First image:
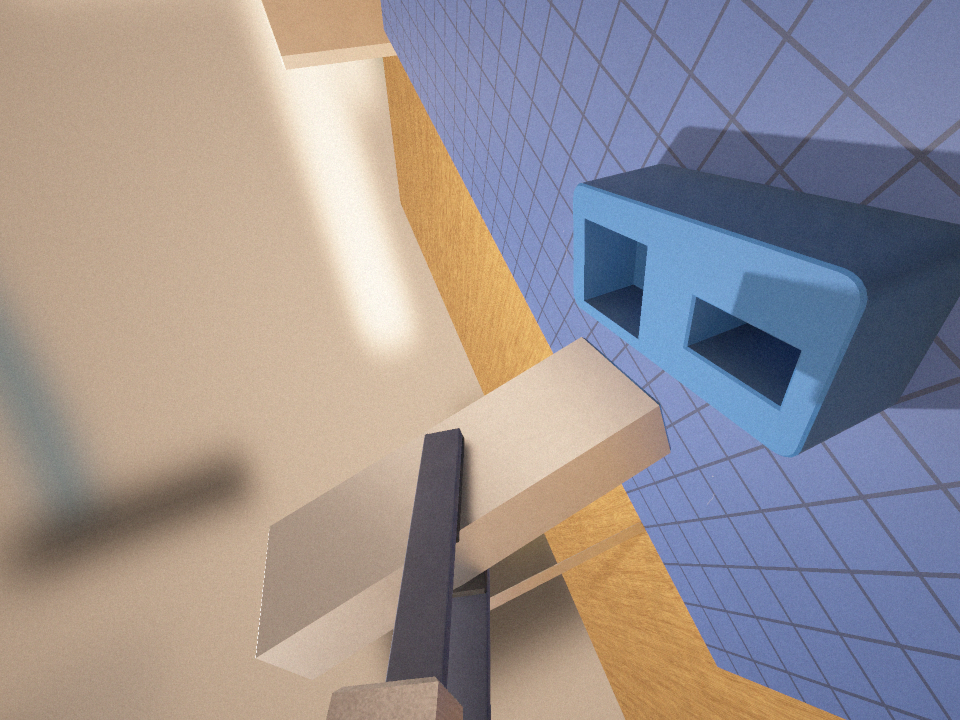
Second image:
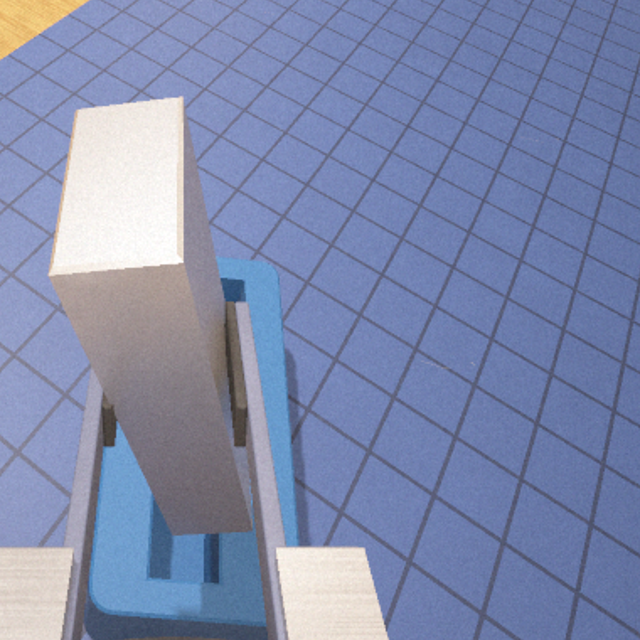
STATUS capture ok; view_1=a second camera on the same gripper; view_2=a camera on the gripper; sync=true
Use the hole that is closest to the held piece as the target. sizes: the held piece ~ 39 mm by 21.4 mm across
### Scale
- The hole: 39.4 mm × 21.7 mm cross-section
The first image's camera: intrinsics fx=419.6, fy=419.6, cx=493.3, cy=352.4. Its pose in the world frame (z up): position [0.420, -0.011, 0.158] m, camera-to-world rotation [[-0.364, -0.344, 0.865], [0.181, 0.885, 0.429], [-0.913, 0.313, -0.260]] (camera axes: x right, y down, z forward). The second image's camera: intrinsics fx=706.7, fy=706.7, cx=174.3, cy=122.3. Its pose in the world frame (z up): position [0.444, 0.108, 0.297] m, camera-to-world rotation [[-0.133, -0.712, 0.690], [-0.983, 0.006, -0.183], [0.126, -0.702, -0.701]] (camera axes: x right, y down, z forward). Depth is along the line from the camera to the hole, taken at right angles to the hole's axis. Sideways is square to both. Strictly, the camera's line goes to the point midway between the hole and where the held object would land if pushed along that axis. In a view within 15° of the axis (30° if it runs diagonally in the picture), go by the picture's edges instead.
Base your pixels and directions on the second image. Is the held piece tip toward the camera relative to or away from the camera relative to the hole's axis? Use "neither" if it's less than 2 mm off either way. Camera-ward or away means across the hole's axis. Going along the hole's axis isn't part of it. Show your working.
The second image: tip at (210, 459), hole at (186, 509)
The first image: tip at (625, 389), hole at (733, 349)
Let g be the gap along the axis, d the offset away from the second image's camera, and s the offset to the right in the second image
s ≈ 0.5 mm
In the second image it looks 14.4 mm out along the axis: 0.31 g + 0.95 d = 14.4
In the first image it looks 31.5 mm out along the axis: 0.73 g + 0.21 d - 0.65 s = 31.5
Solving: g = 43.3 mm, d = 1.0 mm
Answer: neither

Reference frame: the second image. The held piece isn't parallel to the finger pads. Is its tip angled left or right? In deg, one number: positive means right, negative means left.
9

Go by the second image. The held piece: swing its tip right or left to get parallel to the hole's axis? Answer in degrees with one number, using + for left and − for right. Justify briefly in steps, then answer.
Tip at (210, 459)
50 mm back along its center line: (183, 371)
If it were straight, that would be at (245, 380)
The difference has a component of 60.2 px left
At about 4.32 px/mm, that's 60.2 / 4.32 = 13.9 mm
Its rear end leans asin(13.9 / 50) = 16° that way, so its tip points right
Answer: 16

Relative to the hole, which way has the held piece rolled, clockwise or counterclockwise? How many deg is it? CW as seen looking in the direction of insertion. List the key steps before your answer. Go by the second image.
Across its tip, its midline runs from (176, 461) to (244, 457)
Matched to the hole, that would run from (176, 460) to (244, 458)
So it's rolled about 2° counterclockwise
Answer: Counterclockwise, 2 deg
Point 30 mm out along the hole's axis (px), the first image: (661, 378)
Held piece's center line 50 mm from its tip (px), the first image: (487, 474)
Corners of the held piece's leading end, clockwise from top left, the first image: (586, 338), (660, 403), (670, 446), (600, 378)
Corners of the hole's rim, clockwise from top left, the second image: (157, 445), (219, 450), (219, 582), (149, 577)
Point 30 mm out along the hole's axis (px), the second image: (200, 477)
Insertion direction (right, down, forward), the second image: [-0.13, 0.70, 0.70]
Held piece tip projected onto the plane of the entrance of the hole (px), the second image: (189, 507)
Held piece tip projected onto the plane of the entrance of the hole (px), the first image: (732, 345)
